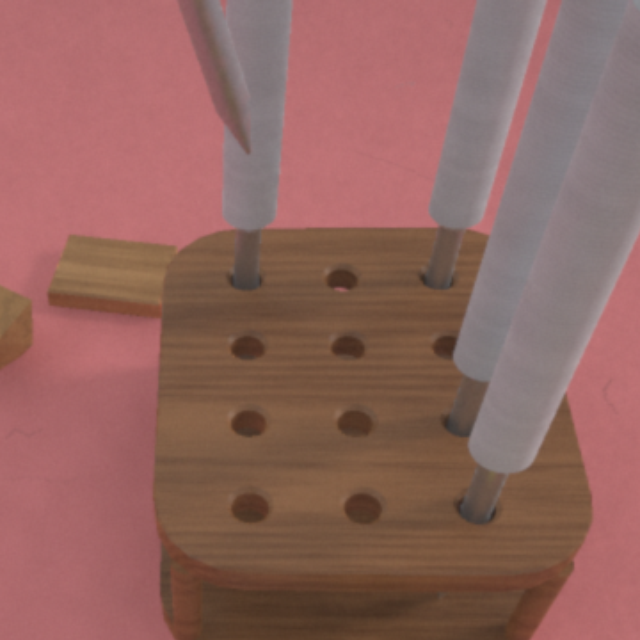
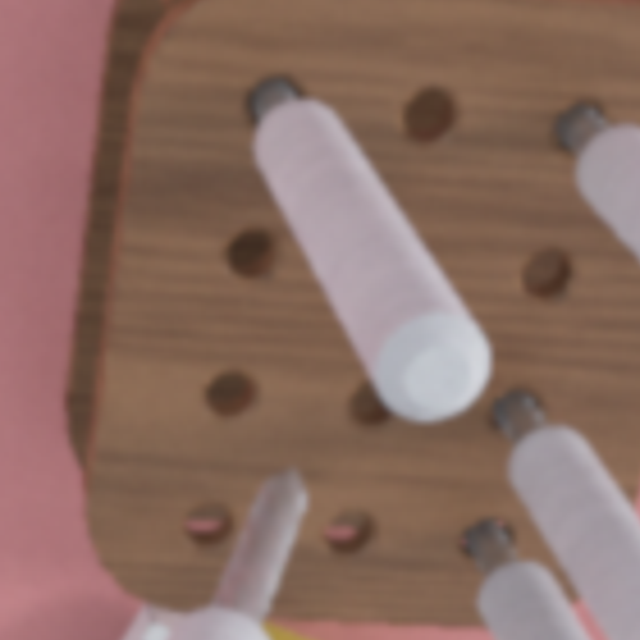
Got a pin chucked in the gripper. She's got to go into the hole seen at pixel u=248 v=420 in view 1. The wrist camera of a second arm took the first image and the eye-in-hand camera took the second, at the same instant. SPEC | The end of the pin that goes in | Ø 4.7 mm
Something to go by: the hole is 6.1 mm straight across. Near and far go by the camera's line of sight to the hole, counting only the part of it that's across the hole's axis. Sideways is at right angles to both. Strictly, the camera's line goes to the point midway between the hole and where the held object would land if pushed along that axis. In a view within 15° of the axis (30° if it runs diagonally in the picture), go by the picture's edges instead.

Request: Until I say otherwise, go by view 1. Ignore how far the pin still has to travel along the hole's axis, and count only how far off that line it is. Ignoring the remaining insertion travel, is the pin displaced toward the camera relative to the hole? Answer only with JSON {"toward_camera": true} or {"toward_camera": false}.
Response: {"toward_camera": false}
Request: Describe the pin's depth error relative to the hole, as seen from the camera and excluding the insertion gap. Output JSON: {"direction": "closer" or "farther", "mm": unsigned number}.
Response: {"direction": "farther", "mm": 10}
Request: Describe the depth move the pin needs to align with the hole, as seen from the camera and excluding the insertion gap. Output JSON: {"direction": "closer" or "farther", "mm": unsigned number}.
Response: {"direction": "closer", "mm": 10}
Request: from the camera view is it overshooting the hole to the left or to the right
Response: to the left
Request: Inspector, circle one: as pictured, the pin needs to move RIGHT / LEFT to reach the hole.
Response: Right
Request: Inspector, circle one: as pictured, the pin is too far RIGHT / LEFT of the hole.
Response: Left
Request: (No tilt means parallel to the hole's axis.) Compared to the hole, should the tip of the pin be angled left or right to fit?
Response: Left.
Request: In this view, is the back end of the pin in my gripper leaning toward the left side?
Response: Yes
